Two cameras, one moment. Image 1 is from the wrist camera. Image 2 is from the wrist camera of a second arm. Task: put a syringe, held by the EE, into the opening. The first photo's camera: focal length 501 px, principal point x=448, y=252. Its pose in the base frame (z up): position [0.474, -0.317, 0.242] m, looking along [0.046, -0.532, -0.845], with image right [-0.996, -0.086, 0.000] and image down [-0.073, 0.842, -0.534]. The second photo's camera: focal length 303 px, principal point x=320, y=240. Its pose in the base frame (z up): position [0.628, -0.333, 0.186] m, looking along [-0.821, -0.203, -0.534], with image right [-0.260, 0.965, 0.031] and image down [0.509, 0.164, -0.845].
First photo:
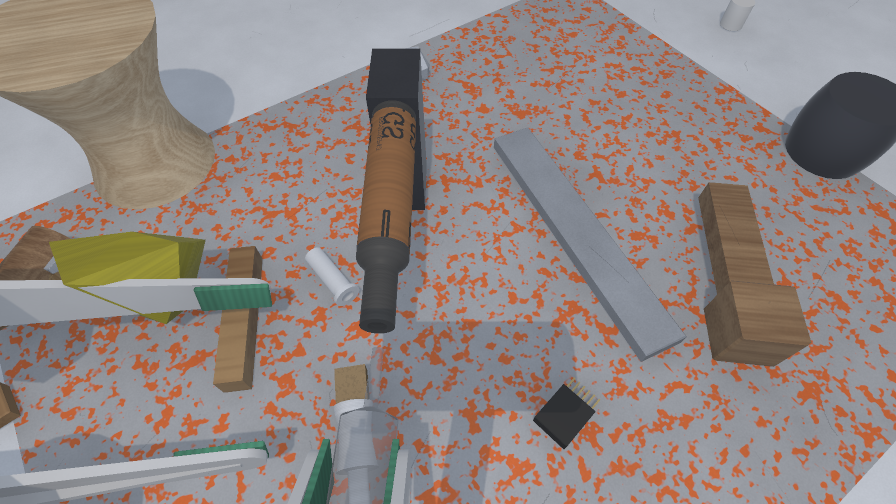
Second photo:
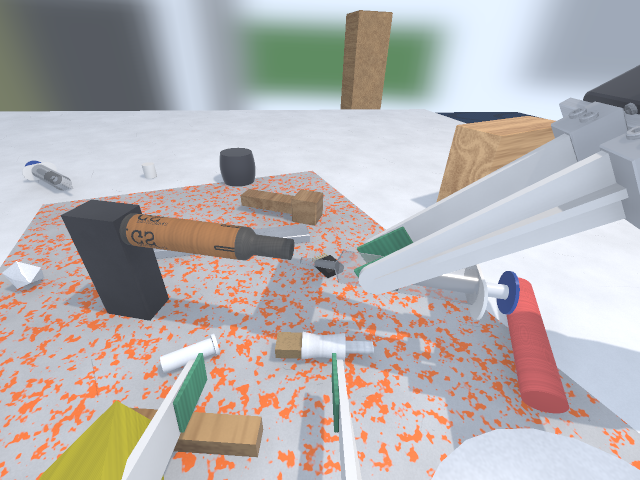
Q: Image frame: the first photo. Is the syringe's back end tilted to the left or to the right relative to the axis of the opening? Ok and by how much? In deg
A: 2° left
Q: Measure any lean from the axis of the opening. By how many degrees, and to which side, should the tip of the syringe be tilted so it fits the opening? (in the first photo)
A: 2° to the left
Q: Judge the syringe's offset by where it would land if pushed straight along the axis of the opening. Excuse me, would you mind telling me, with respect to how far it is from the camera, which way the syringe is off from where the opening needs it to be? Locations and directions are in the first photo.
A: Too far from the camera
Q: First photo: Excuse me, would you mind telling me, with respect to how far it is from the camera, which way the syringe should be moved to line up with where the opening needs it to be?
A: Nearer the camera
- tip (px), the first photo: x=378, y=348
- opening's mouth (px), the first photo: x=377, y=326
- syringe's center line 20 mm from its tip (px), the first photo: x=370, y=411
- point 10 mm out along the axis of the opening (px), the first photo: x=374, y=356
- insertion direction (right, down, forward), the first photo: [0.00, -0.85, 0.53]
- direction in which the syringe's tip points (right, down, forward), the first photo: [0.04, -0.84, 0.54]
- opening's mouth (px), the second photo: x=291, y=249
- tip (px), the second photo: x=301, y=260
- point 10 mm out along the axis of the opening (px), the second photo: x=310, y=251
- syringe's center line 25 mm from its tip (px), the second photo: x=346, y=267
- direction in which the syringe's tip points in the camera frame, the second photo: [-0.98, -0.14, 0.17]
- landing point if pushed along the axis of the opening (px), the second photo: x=291, y=259
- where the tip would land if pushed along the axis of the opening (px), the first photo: x=379, y=334
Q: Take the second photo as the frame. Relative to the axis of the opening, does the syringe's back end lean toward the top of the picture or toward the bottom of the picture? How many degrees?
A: 1° down
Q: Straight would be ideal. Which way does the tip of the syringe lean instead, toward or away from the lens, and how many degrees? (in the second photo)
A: Away from the lens, 2°
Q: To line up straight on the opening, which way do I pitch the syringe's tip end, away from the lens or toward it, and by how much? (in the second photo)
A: Toward the lens, 2°
